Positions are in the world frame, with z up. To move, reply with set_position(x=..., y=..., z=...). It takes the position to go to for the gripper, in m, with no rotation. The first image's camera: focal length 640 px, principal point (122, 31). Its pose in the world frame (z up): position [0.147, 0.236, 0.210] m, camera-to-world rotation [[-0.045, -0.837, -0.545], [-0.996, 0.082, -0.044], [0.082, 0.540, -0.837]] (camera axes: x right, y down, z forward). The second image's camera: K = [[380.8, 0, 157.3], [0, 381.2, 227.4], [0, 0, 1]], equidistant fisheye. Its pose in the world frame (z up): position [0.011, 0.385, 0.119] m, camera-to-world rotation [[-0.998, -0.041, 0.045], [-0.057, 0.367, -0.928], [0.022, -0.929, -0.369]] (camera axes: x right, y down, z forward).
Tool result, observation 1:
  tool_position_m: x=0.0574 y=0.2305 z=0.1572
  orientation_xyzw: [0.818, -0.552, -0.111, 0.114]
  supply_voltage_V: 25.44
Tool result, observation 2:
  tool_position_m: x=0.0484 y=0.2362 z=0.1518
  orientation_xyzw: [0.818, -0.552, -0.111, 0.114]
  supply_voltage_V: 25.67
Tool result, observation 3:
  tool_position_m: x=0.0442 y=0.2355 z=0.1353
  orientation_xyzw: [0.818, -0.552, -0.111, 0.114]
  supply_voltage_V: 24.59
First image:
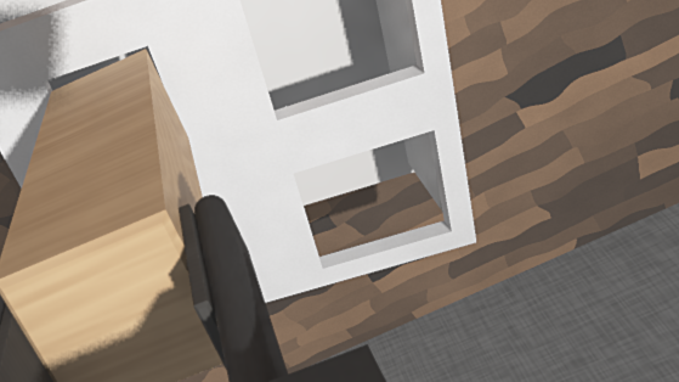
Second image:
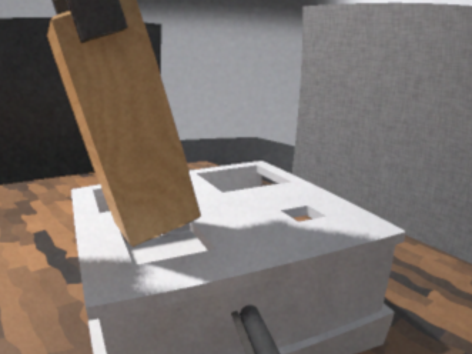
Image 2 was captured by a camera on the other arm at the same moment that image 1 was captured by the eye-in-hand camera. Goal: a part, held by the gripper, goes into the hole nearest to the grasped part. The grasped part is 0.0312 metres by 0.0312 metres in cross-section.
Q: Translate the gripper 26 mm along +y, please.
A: set_position(x=0.0442, y=0.2615, z=0.1353)
